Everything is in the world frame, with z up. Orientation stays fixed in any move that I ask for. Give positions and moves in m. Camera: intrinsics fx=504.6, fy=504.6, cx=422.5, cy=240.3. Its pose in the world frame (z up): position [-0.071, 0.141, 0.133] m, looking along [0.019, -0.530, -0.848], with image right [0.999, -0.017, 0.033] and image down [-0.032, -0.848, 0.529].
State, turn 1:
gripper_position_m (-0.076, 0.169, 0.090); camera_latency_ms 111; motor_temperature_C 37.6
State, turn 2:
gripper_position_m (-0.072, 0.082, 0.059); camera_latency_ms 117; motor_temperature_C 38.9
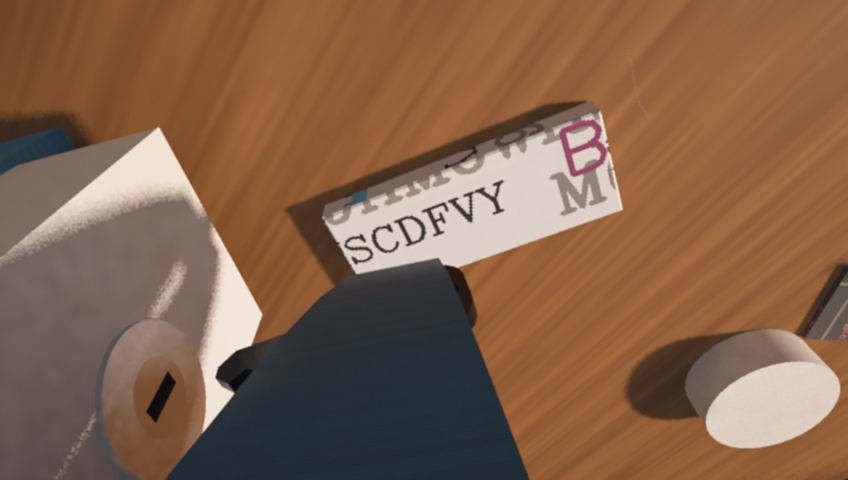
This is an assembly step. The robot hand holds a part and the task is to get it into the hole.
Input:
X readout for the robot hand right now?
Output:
-0.072
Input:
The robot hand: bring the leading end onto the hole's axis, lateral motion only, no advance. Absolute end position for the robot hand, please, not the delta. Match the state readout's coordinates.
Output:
(-0.072, 0.081, 0.060)
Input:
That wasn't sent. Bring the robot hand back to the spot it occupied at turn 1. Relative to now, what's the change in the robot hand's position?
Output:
(-0.004, 0.087, 0.031)
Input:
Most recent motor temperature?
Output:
38.9 C
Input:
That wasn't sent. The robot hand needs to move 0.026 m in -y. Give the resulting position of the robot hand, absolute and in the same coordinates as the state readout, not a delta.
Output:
(-0.072, 0.056, 0.059)
